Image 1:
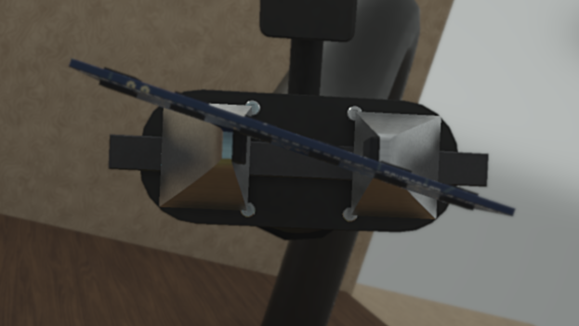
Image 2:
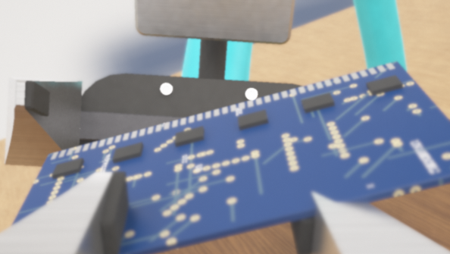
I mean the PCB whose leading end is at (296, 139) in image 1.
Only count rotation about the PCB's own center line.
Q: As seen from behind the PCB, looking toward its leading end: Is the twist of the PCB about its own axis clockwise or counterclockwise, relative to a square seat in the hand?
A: counterclockwise
